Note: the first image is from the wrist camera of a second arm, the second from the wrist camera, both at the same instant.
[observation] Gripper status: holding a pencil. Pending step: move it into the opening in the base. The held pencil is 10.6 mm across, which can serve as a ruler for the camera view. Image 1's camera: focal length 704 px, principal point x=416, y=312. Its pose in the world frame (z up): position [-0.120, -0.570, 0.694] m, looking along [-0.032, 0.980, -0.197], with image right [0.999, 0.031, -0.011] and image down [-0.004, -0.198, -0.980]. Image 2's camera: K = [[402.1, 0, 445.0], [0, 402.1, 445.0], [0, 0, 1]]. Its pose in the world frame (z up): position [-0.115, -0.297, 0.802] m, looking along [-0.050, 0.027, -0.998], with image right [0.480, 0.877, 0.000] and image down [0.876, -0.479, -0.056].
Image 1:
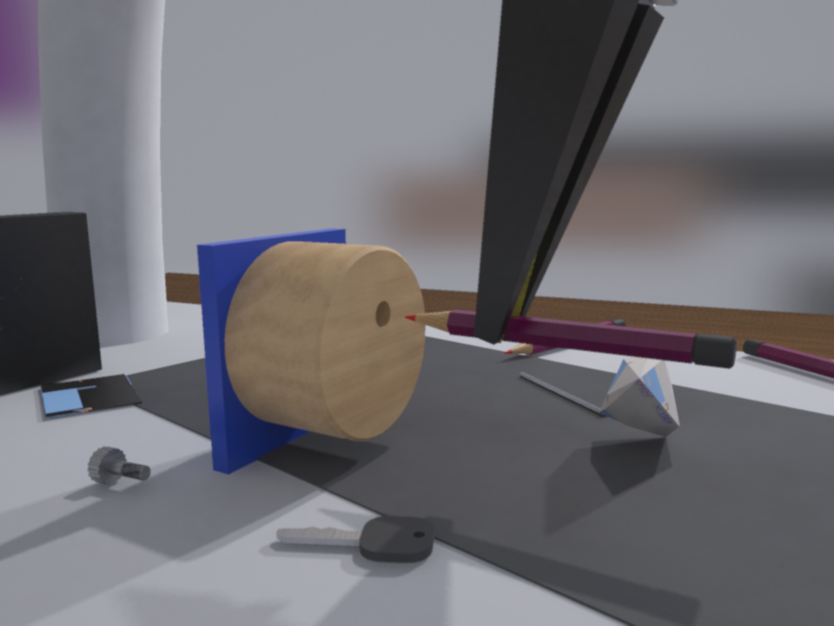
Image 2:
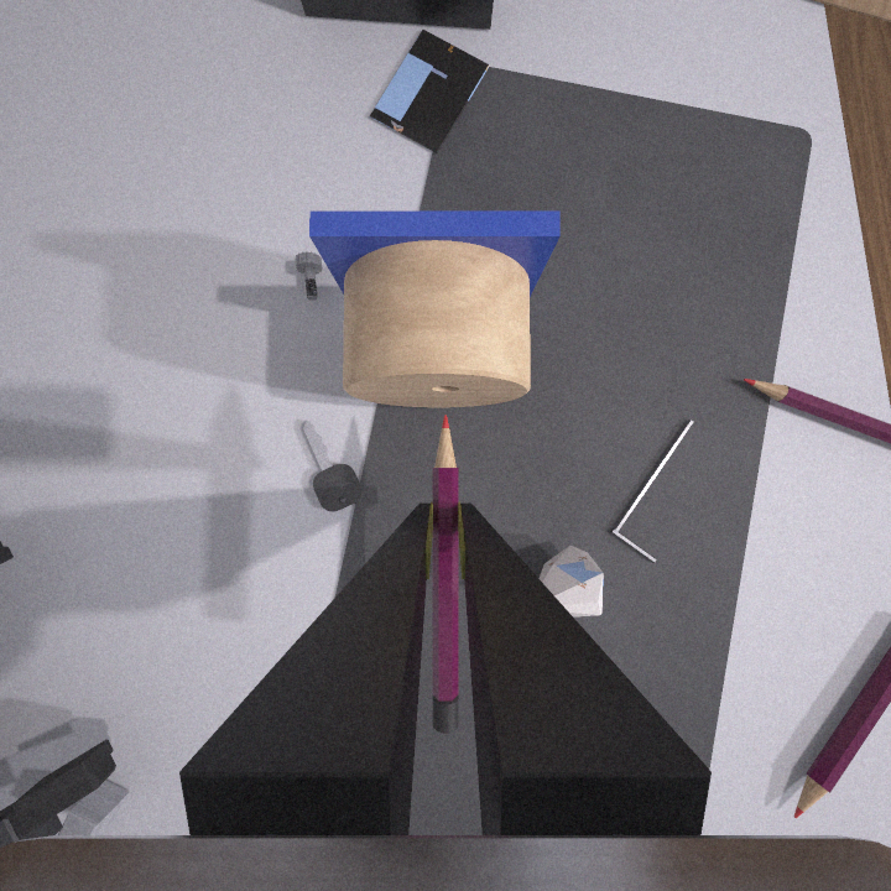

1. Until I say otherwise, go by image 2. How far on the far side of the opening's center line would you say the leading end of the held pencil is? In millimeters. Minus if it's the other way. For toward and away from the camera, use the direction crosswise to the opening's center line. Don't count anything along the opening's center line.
0
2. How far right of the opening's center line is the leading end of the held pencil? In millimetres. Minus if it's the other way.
0
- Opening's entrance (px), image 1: x=383, y=314
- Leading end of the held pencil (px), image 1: x=405, y=317
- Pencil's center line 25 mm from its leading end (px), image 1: x=459, y=323
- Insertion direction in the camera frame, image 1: [-0.86, -0.09, 0.50]
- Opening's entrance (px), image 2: x=445, y=389
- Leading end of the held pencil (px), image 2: x=445, y=415
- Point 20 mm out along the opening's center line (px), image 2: x=445, y=436
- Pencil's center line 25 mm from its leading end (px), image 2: x=445, y=475
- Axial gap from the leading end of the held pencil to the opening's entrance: 11 mm
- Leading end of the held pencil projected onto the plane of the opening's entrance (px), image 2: x=445, y=389
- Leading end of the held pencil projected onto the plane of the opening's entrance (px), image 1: x=383, y=314
